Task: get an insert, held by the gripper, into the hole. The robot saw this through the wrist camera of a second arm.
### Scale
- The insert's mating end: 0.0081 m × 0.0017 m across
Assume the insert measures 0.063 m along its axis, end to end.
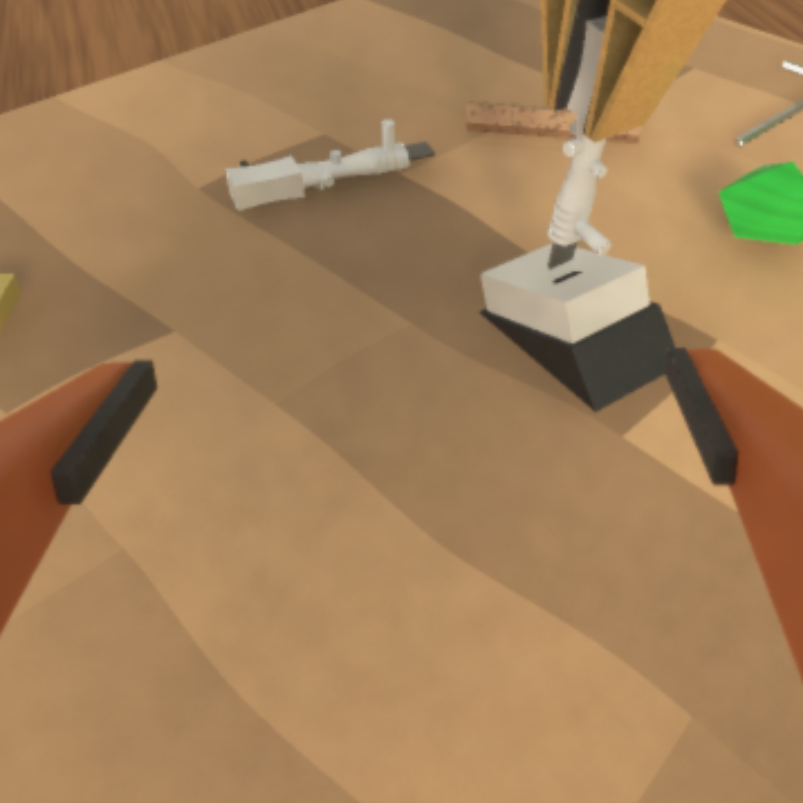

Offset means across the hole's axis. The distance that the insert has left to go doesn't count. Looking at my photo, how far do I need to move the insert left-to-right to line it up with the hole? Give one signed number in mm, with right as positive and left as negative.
+1 mm
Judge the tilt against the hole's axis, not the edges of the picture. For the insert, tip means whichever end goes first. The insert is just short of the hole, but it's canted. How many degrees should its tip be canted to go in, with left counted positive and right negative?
-18°
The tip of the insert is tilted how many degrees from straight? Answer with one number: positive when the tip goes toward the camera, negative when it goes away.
-22°
